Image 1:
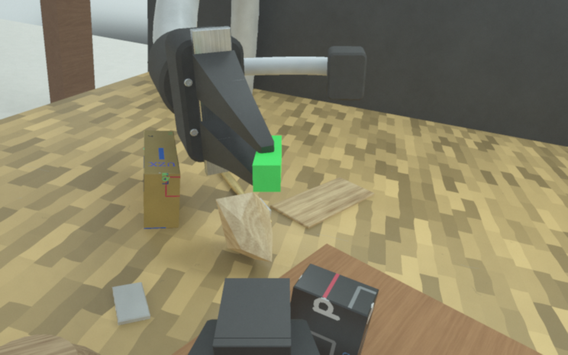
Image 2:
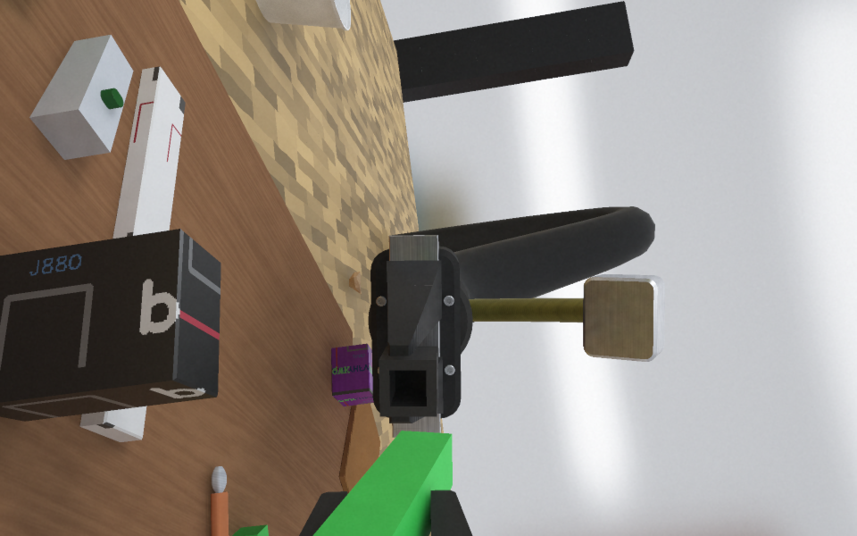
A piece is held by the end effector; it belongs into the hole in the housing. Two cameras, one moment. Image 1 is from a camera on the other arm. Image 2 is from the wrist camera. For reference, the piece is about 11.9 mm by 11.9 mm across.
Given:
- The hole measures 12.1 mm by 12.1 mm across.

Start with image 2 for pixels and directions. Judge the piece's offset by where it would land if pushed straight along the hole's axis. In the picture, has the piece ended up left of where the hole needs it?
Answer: No
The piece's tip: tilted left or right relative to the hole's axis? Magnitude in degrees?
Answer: right, 11°
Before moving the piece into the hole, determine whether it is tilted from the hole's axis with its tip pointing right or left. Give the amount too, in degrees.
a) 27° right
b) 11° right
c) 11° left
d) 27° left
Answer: b
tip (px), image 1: [266, 178]
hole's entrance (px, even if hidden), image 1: [258, 302]
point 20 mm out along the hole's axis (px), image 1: [261, 260]
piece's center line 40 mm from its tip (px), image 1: [269, 156]
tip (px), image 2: [426, 457]
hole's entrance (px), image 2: [408, 388]
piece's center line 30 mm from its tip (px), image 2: [390, 515]
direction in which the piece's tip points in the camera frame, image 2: [0.22, -0.06, 0.97]
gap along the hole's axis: 64.2 mm
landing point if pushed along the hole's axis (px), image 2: [434, 387]
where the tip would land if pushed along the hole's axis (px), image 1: [258, 280]
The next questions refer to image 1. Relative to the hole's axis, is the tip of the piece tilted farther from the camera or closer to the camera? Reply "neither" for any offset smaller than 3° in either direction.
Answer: closer
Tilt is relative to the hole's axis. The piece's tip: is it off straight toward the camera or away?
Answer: Toward, by 11°.
